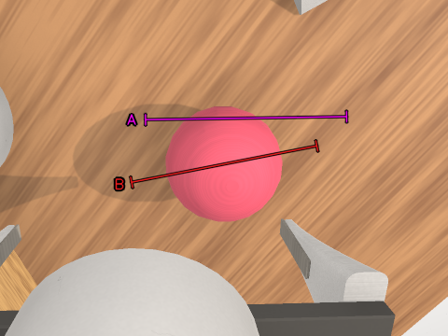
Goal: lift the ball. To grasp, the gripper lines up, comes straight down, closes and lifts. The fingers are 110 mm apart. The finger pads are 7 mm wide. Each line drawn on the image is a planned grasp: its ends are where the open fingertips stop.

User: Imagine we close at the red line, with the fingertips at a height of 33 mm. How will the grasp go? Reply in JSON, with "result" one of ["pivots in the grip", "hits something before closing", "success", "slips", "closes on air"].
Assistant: {"result": "success"}
